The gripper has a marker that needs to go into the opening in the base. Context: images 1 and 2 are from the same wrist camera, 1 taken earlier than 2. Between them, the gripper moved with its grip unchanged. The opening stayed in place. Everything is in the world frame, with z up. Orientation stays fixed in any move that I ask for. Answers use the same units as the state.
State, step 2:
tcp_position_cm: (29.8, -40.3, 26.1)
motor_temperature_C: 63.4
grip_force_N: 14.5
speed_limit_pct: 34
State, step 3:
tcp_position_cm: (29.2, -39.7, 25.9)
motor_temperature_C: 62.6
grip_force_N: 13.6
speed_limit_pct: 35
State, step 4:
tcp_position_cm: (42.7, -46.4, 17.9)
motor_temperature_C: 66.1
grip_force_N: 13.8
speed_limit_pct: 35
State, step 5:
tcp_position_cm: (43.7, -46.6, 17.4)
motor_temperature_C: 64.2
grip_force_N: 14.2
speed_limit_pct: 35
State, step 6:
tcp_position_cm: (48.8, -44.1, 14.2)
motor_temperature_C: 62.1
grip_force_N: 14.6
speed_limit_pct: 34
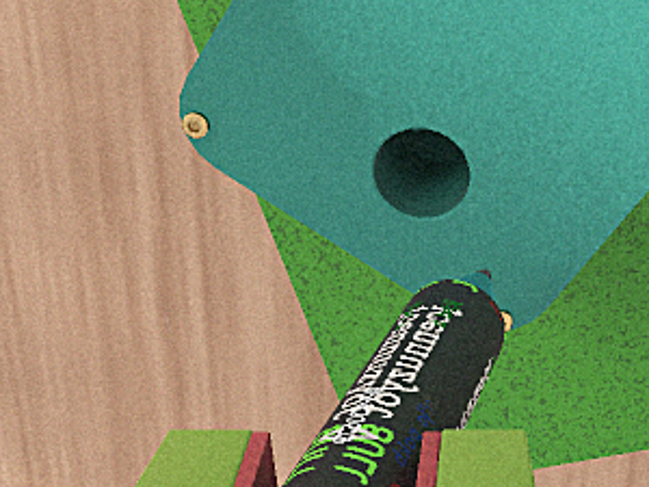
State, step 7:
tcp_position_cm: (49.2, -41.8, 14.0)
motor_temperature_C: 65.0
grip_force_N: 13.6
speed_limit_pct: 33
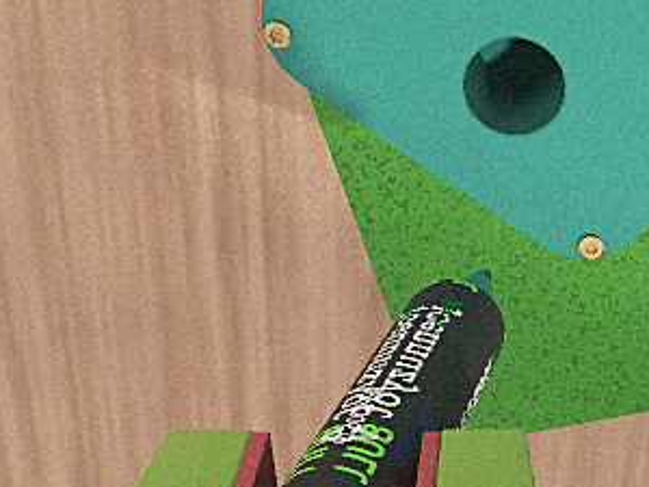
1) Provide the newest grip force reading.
13.6 N

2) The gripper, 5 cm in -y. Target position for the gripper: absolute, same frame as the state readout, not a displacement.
(49.2, -46.8, 14.0)
